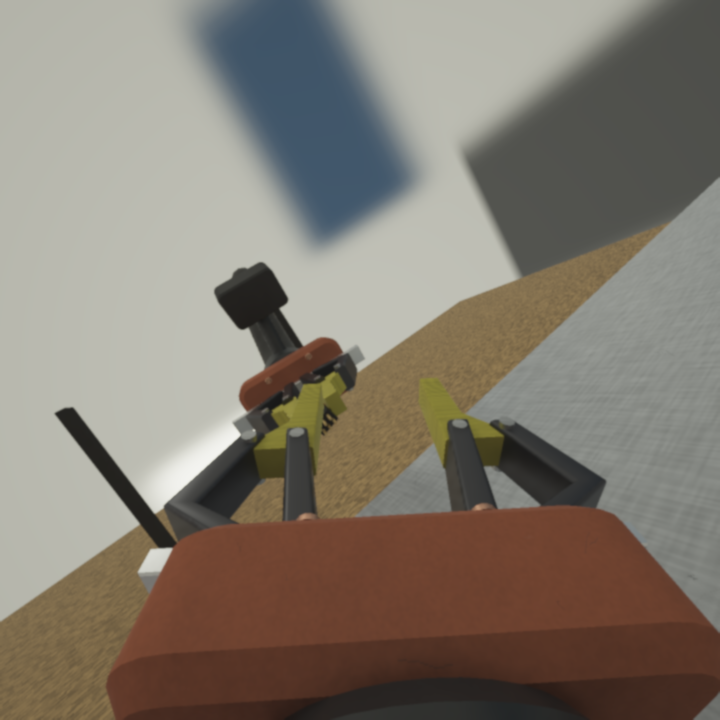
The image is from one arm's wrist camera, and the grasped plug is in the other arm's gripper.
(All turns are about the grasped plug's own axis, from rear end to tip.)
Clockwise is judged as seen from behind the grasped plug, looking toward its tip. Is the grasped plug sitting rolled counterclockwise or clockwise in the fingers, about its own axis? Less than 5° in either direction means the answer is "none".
Clockwise
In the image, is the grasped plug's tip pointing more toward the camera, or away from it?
Toward
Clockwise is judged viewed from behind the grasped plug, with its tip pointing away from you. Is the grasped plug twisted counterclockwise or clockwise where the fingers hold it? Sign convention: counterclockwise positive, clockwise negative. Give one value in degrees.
-18.4
